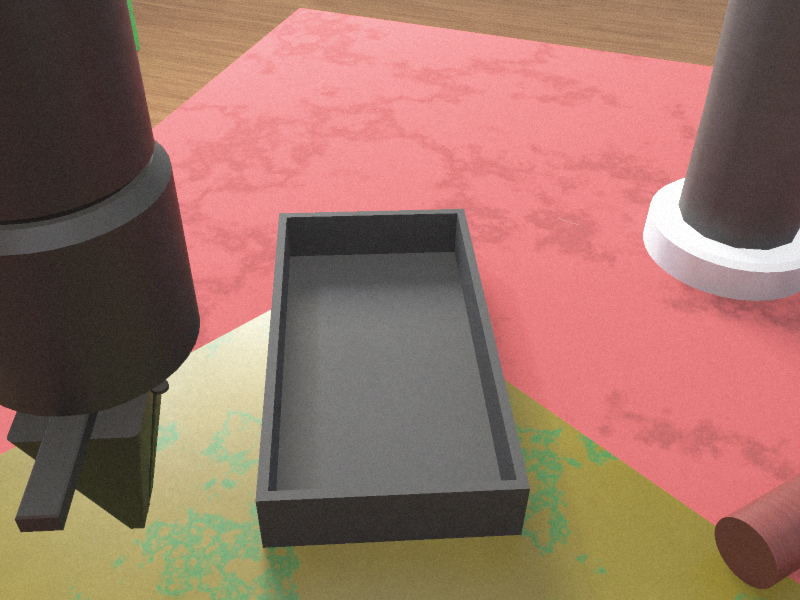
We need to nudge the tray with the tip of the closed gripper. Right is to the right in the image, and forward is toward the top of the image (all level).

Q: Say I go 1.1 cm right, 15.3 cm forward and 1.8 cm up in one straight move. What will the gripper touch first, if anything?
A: Nothing
